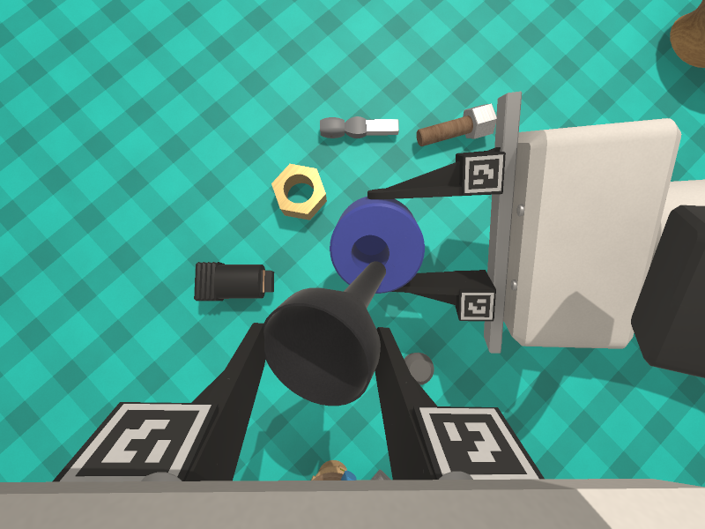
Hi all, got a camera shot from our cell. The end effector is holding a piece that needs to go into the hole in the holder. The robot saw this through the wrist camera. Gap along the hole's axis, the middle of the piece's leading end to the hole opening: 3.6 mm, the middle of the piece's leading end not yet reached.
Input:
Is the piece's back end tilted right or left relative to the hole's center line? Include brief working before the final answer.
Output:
Tip at [376, 270]
50 mm back along its center line: [335, 326]
If it were straight, that would be at [377, 325]
The difference has a component of 42.0 px left
At about 2.98 px/mm, that's 42.0 / 2.98 = 14.1 mm
Its back end leans asin(14.1 / 50) = 16° that way, so its tip points right
=> left
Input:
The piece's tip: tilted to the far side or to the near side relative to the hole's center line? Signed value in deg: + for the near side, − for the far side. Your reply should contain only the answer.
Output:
3
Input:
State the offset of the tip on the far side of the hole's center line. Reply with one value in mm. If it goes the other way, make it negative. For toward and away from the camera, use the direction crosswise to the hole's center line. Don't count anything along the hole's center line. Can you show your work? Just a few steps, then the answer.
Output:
Tip at [376, 270], hole at [370, 253]
Gap along the axis ≈ 3.6 mm
Pushed straight in, it lands at [376, 267]
Its miss has a component of 14.0 px to the far side
Scale that way ≈ 1.95 px/mm
Offset = 14.0 / 1.95 = 7.2 mm
=> 7.2
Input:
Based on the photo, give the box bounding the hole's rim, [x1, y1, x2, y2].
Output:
[351, 235, 389, 271]
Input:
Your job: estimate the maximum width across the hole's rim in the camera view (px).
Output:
38 px
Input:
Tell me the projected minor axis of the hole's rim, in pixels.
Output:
36 px
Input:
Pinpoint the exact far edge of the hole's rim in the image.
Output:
[369, 271]
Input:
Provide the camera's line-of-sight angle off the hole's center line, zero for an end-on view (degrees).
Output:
18°
